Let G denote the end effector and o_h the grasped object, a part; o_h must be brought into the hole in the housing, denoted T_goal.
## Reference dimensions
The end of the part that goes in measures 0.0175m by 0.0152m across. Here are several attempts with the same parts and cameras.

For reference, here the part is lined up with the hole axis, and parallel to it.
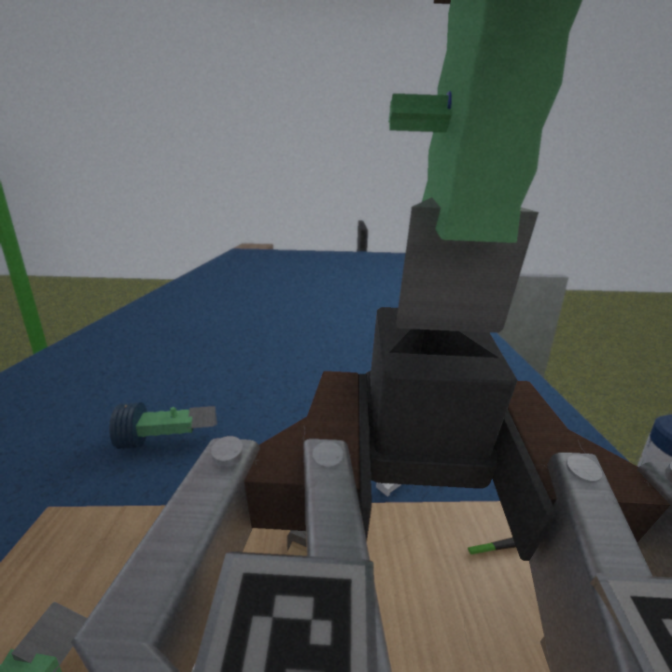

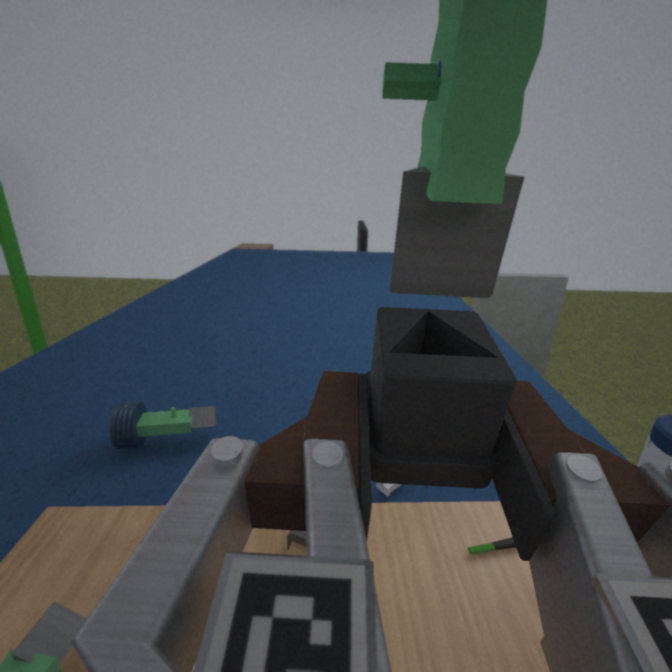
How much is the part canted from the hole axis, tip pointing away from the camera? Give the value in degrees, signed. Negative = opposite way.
0

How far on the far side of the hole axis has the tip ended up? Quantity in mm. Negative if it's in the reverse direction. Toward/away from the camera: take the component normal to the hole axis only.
+5.0

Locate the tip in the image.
[435, 284]

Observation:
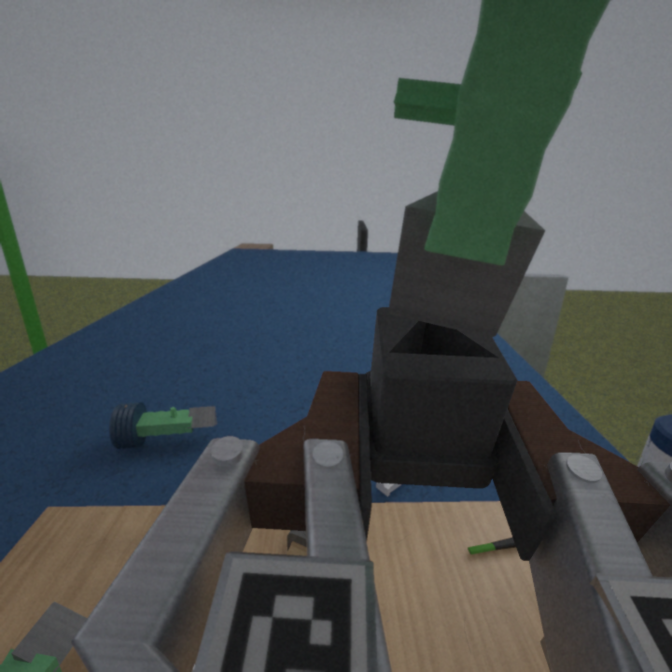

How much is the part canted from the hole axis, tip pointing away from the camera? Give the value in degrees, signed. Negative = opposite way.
+14

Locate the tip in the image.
[443, 307]

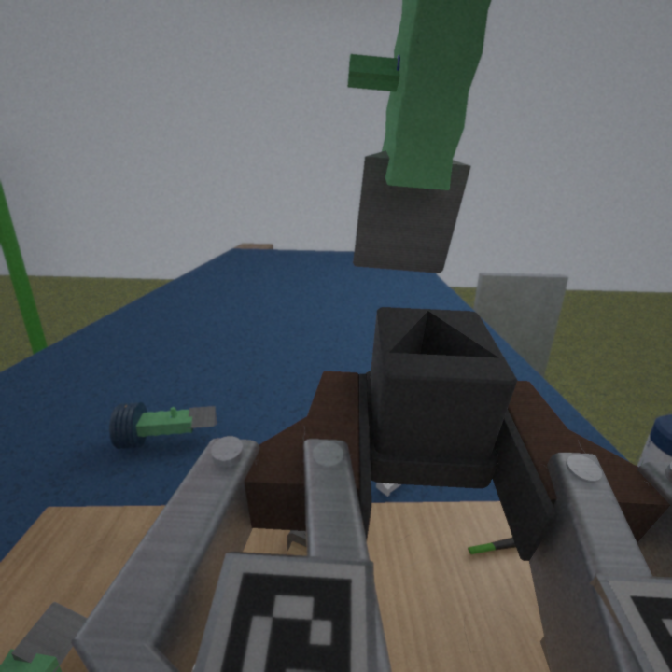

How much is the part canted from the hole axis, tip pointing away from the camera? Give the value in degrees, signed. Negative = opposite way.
+3

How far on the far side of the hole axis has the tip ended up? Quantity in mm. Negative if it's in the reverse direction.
+13.2

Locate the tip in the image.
[394, 259]

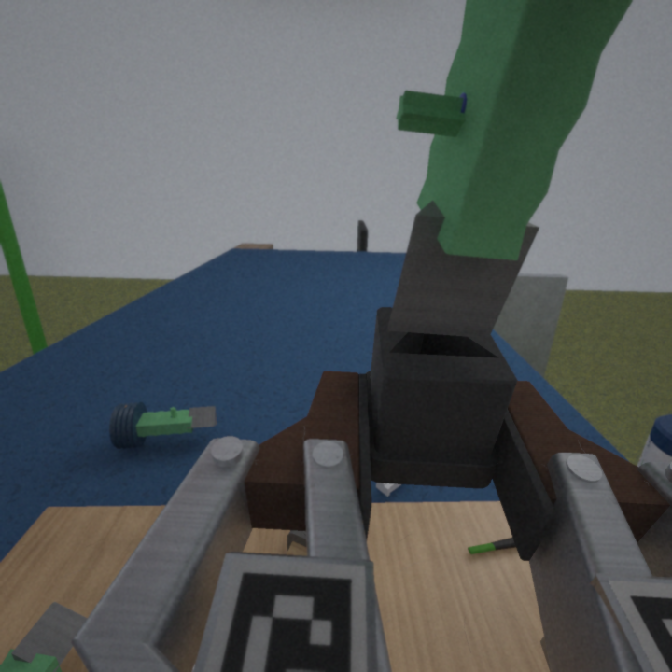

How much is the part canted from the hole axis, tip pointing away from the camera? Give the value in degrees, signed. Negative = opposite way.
+5

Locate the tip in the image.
[431, 317]

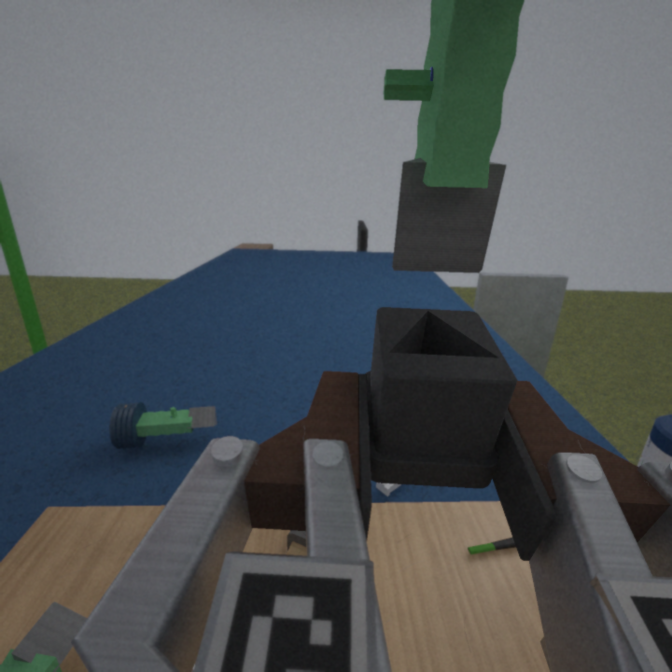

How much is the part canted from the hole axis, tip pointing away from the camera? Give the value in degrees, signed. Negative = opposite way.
0

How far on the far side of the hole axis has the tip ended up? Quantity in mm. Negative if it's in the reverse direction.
+15.9

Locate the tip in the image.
[431, 263]
